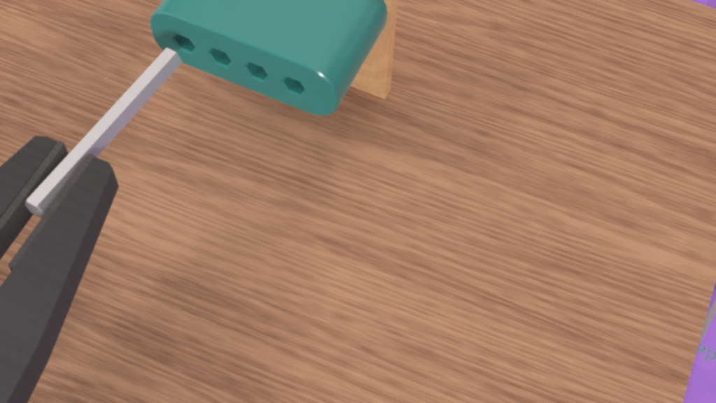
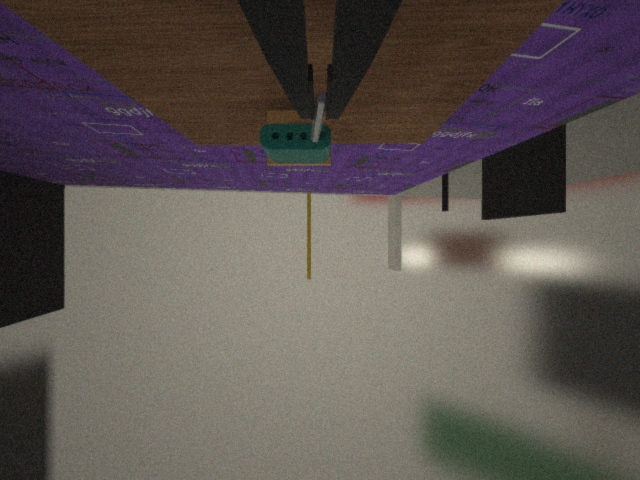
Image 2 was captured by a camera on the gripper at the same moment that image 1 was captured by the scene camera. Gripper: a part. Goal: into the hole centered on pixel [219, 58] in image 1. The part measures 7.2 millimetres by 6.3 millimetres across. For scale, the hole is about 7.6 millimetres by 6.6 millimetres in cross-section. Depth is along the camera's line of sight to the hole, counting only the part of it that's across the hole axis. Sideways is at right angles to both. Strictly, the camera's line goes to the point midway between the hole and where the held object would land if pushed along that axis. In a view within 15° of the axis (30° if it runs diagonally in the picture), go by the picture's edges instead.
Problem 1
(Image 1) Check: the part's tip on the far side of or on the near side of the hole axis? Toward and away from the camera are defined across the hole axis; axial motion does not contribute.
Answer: Near side
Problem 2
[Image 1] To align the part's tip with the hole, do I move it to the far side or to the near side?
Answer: Far side
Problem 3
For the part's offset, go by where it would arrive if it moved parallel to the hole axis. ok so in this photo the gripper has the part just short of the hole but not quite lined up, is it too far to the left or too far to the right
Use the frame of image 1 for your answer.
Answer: too far to the left
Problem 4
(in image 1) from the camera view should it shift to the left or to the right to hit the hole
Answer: to the right
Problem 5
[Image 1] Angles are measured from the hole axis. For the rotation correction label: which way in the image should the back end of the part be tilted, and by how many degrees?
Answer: Right, 6°
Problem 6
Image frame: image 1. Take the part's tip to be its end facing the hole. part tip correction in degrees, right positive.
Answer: -6
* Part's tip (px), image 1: x=173, y=56
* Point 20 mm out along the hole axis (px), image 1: x=187, y=105
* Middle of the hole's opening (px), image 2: x=304, y=135
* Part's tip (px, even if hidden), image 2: x=314, y=138
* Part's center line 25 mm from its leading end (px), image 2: x=316, y=126
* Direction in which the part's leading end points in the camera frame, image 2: [-0.08, -0.05, 0.99]
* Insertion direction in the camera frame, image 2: [0.00, 0.00, 1.00]
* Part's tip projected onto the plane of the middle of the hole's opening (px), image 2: x=314, y=143
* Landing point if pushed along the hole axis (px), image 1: x=189, y=33
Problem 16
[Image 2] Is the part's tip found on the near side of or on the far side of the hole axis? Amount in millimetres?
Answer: 8 mm to the near side
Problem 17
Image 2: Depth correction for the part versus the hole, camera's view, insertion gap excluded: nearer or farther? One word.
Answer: farther
